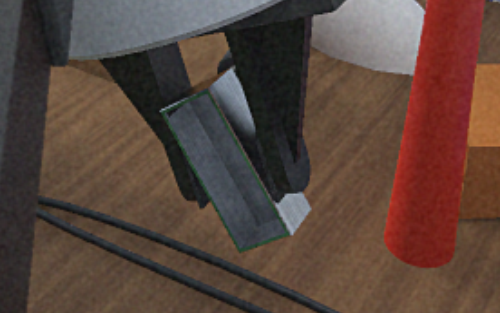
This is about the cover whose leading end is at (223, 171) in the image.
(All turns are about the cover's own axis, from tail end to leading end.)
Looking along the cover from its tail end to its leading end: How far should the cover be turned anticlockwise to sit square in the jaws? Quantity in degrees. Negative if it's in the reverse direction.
14
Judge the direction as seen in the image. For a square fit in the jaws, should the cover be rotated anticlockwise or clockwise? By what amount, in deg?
clockwise, 14°
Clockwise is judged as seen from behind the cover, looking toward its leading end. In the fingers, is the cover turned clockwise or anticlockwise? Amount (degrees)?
clockwise, 14°
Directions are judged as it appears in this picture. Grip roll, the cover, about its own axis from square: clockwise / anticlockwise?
anticlockwise
